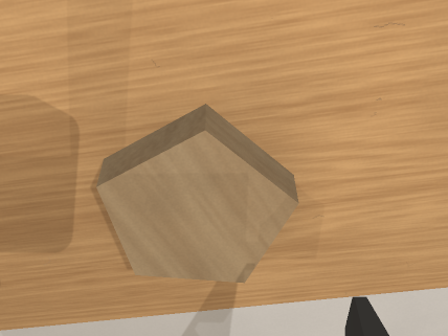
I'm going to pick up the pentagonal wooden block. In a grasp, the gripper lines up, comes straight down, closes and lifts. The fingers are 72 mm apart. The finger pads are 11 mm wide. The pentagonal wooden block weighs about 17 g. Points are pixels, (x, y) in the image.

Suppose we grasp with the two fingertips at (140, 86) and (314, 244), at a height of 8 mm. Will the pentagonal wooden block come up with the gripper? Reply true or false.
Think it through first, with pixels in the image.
Way in: clear.
The fingers overlap it by 6 mm from their tips.
Width at the pads: 42 mm
Once gripped, the pads press on it about 20° from head-on.
Weight: about 17 g
Center of mass: (196, 206), 16 mm horizontally from the middle of where it's gripped
The pads can hold that.
Answer: true
